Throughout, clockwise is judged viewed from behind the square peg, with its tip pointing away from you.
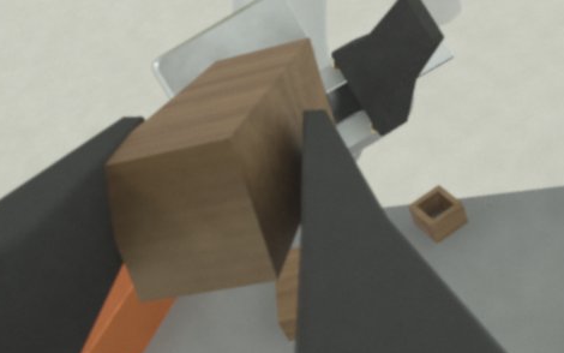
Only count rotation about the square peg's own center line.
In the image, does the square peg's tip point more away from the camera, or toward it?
Away
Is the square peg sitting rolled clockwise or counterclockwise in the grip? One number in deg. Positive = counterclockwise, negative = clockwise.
14
